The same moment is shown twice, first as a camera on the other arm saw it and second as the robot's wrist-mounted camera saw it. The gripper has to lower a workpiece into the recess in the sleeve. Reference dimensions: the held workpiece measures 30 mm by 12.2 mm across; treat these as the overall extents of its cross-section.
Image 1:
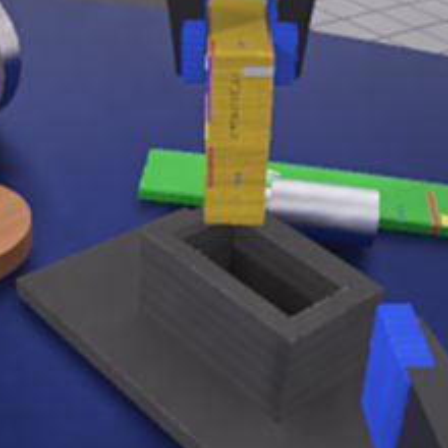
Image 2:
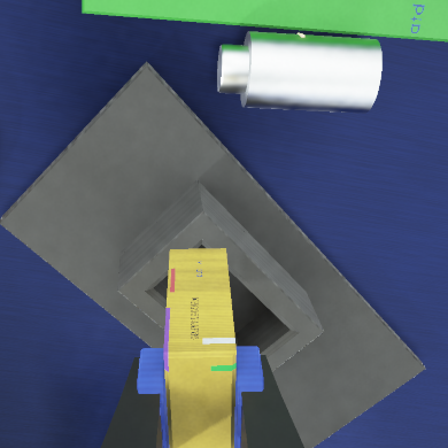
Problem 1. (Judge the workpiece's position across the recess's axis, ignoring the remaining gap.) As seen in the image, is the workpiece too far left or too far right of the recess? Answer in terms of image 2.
Too far left

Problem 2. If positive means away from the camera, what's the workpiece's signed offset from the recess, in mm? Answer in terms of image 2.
-10 mm

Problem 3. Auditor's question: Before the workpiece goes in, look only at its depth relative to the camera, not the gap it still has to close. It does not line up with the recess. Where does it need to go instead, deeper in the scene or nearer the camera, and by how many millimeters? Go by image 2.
Deeper in the scene, 10 mm

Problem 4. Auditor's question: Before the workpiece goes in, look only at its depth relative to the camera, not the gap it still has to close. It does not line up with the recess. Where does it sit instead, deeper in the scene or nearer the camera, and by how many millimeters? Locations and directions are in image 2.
Nearer the camera, 10 mm

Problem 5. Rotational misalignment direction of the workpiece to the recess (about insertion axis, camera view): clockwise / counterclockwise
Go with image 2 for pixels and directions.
clockwise

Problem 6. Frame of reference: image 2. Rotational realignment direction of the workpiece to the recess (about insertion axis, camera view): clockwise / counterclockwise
counterclockwise

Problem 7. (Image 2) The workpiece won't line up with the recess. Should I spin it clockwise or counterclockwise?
Spin it 42° counterclockwise.

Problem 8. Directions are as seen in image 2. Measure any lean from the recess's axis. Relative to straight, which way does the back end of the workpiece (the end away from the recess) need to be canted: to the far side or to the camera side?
Camera side

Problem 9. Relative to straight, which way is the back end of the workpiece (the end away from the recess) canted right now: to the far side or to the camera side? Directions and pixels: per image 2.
Far side

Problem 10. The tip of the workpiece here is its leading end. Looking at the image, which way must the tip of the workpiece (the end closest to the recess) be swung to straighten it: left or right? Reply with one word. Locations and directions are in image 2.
left

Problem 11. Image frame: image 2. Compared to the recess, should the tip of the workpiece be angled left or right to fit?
Left.

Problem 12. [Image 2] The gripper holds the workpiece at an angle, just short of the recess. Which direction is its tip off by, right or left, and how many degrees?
Right, 4 degrees
